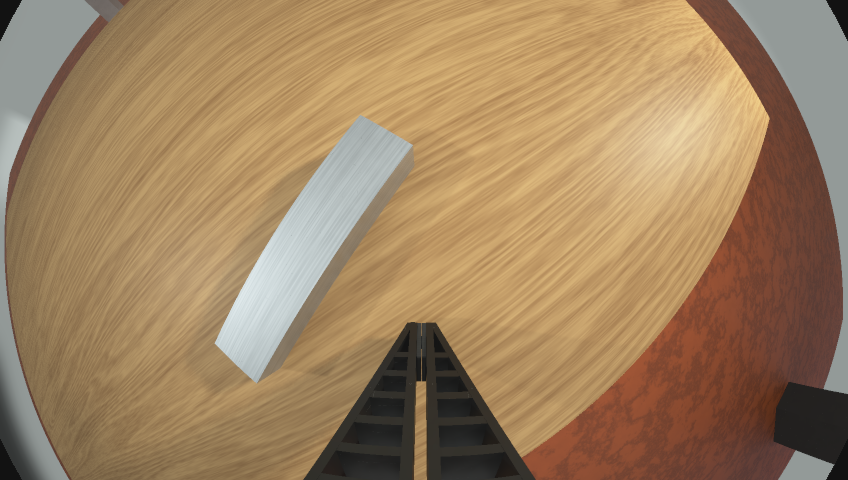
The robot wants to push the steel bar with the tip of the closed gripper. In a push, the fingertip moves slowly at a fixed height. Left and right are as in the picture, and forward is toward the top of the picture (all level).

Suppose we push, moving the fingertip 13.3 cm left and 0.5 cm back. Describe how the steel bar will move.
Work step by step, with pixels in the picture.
The push goes from [421, 334] to [212, 325].
In the picture, it goes mostly left.
The center of mass is at [309, 253].
The push's line passes below the center of mass.
Pushing left, below the center of mass, turns it clockwise.
Answer: It slides, and turns clockwise by about 30° (seen from above).
